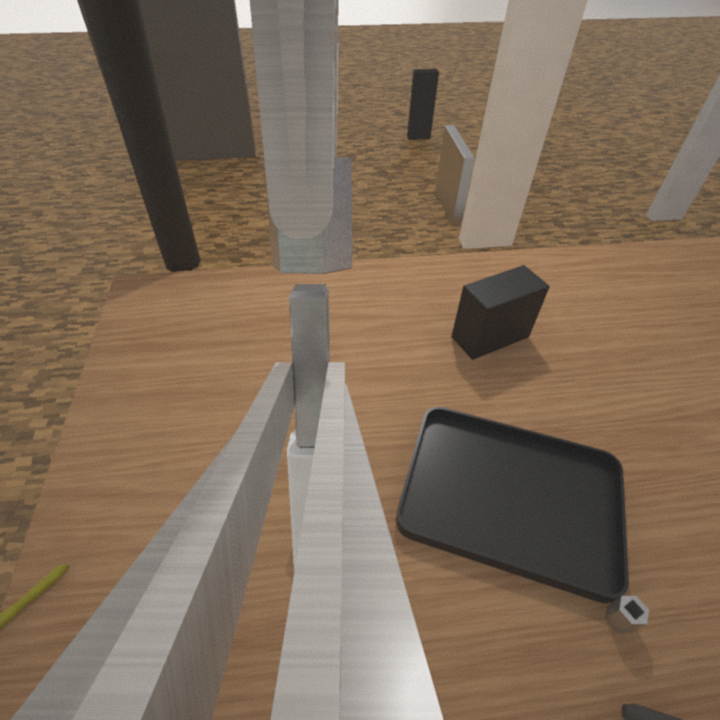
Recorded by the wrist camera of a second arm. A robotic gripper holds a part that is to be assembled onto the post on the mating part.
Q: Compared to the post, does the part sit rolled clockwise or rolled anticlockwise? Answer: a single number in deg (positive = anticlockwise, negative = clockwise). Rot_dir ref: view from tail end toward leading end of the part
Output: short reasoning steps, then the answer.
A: Across its leading end, its midline runs from (274, 267) to (349, 268)
Matched to the post, that would run from (272, 268) to (350, 267)
So it's rolled about 10° clockwise
=> -10

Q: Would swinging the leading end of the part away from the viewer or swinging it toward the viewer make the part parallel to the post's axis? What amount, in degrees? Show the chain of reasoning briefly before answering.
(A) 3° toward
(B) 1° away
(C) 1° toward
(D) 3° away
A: Leading end at (311, 267)
10 mm back along its center line: (310, 225)
If it were straight, that would be at (310, 226)
The difference has a component of 0.3 px away from the viewer
At about 0.54 px/mm, that's 0.3 / 0.54 = 0.6 mm
Its tail end leans asin(0.6 / 10) = 3° that way, so its leading end points toward the viewer
=> D

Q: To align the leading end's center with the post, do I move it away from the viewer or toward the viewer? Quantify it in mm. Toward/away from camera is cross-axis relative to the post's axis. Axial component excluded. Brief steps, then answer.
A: Leading end at (311, 267), post at (309, 287)
Gap along the axis ≈ 5.2 mm
Pushed straight on, it lands at (312, 288)
Its miss has a component of 1.2 px toward the viewer
Scale that way ≈ 0.99 px/mm
Offset = 1.2 / 0.99 = 1.2 mm
=> 1.2 mm away
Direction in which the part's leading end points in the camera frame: [0.01, 0.94, 0.34]
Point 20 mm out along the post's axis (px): (306, 204)
